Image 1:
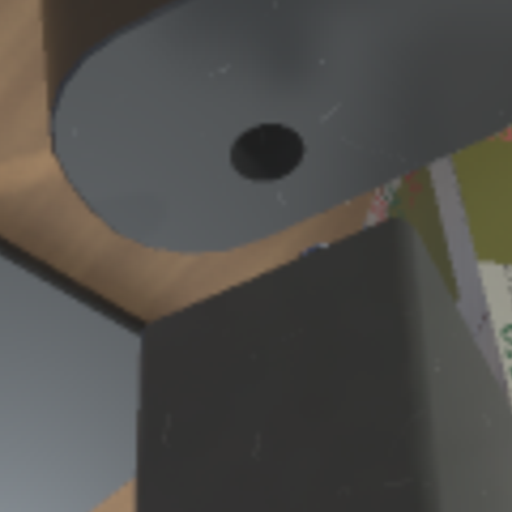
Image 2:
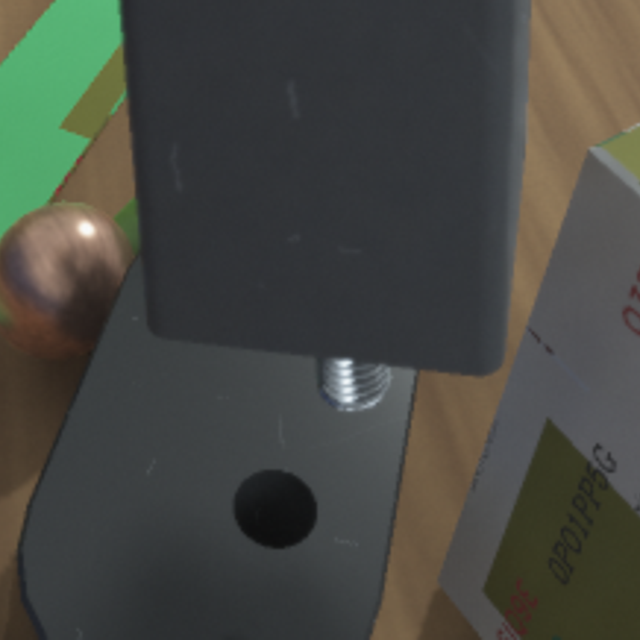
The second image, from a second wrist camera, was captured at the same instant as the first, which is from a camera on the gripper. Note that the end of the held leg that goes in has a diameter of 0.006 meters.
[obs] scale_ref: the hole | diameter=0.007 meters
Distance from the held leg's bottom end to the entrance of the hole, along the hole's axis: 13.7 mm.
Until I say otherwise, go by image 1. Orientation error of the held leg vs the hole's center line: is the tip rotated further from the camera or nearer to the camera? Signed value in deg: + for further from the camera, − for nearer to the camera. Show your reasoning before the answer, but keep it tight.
If it were straight, the held leg would be seen about 45° from end-on
It's seen about 34° from end-on
Its rear end leans 45 - 34 = 11° nearer to the camera, so its tip points further from the camera
Answer: 11
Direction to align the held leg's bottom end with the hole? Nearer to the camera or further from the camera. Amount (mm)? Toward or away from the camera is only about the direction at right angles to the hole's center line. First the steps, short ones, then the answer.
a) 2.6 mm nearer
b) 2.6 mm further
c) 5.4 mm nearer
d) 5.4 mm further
Image 1: tip at (325, 269), hole at (267, 153)
Image 2: tip at (353, 382), hole at (275, 508)
Let g be the gap along the axis, d the offset away from image 1's camera, and s the offset to the right in image 1
s ≈ 3.4 mm
In image 1 it looks 11.0 mm out along the axis: 0.66 g + 0.75 d - 0.01 s = 11.0
In image 2 it looks 3.5 mm across the axis (right is positive): 0.95 d + 0.3 s = 3.5
Solving: g = 13.8 mm, d = 2.6 mm
Answer: a
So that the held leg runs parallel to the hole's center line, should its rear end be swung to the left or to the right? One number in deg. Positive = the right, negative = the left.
4
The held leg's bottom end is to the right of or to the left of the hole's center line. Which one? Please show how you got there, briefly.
Tip at (325, 269), hole at (267, 153)
Gap along the axis ≈ 13.7 mm
Pushed straight in, it lands at (306, 166)
Its miss has a component of 36.5 px to the right
Scale that way ≈ 10.72 px/mm
Offset = 36.5 / 10.72 = 3.4 mm
Answer: right
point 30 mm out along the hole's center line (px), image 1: (306, 390)
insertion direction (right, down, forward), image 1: [-0.09, -0.80, 0.59]
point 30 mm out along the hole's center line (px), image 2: (343, 245)
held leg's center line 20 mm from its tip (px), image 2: (349, 189)
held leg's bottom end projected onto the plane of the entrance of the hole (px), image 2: (322, 493)
